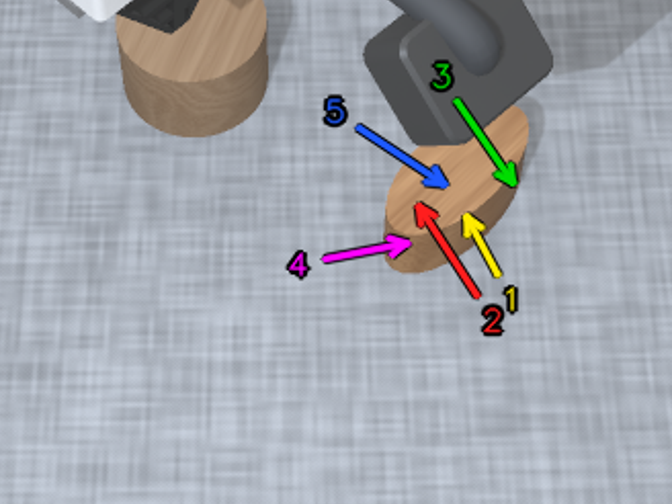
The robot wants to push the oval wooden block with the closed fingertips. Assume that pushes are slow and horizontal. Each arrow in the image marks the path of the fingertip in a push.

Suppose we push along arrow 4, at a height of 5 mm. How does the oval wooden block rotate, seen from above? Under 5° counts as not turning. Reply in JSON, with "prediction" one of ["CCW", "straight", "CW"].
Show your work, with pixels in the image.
The push goes from [325, 259] to [406, 243].
In the image, it goes mostly right.
The center of mass is at [455, 187]. Projected to the push's height, it's at [453, 201].
The push's line passes below the center of mass.
Pushing right, below the center of mass, turns it counterclockwise.
Answer: {"prediction": "CCW"}
